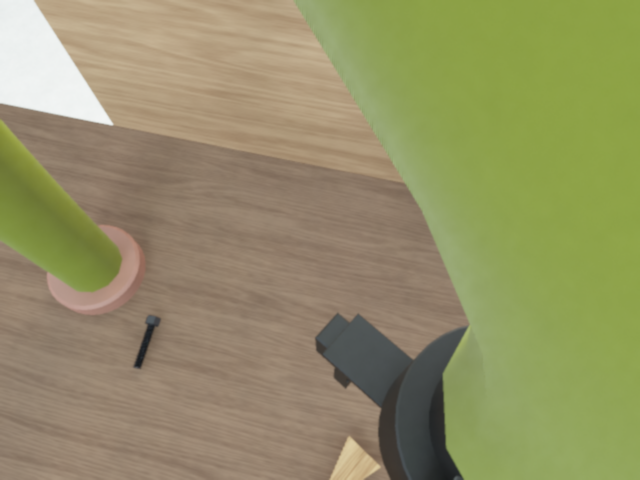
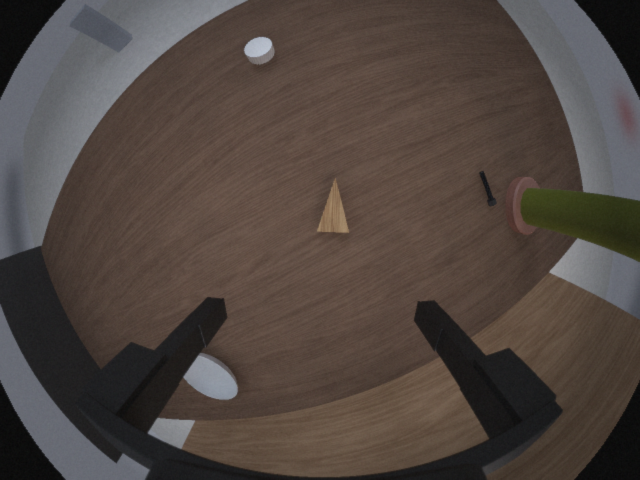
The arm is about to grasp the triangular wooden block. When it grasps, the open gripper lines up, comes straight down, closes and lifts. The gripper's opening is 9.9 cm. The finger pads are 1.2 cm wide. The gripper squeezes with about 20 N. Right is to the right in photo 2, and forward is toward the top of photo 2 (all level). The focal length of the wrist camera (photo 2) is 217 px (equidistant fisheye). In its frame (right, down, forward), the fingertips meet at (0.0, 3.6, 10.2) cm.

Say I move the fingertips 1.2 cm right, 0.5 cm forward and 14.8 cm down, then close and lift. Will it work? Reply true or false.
false

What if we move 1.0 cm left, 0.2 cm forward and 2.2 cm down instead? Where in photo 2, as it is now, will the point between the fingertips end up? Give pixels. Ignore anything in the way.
(304, 291)

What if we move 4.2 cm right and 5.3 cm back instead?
(387, 379)

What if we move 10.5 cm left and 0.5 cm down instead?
(155, 294)

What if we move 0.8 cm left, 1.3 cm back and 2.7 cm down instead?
(308, 309)
